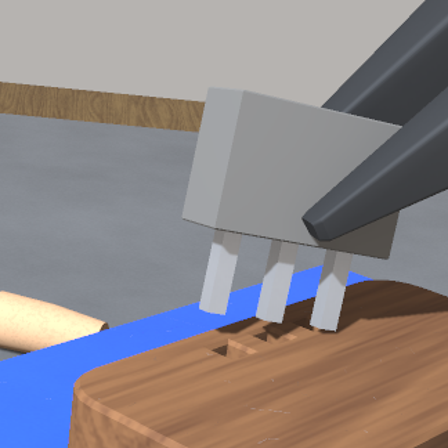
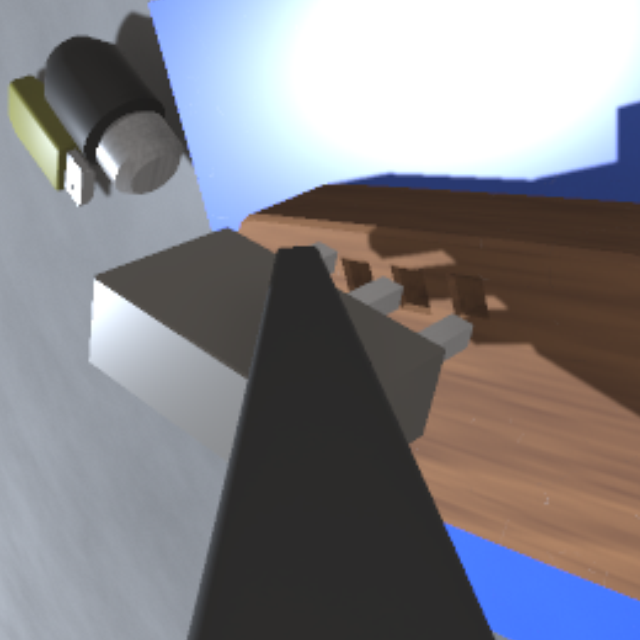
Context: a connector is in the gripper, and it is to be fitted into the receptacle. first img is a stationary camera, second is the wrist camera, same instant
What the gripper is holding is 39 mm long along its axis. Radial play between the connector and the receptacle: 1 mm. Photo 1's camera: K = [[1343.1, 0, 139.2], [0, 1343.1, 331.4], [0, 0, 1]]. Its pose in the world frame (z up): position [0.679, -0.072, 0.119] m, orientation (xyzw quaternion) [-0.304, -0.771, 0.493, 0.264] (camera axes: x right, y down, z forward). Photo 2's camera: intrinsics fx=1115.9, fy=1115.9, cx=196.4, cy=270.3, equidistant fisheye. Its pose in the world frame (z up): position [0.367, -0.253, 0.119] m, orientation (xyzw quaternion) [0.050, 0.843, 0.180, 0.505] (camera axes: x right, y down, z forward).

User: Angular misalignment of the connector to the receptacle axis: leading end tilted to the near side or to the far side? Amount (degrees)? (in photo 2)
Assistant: 15° to the far side

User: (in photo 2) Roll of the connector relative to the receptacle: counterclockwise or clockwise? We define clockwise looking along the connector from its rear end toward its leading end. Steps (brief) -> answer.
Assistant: Across its leading end, its midline runs from (317, 252) to (470, 336)
Matched to the receptacle, that would run from (317, 289) to (472, 295)
So it's rolled about 25° clockwise
So: Clockwise
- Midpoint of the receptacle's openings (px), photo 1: (271, 335)
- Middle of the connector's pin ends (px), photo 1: (268, 319)
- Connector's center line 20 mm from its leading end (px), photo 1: (291, 212)
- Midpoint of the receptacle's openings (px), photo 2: (410, 289)
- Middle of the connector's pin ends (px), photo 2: (391, 292)
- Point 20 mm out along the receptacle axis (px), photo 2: (299, 344)
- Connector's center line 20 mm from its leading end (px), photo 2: (298, 338)
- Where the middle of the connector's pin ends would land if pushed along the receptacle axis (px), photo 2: (406, 284)
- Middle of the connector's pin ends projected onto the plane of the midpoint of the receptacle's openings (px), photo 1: (266, 334)
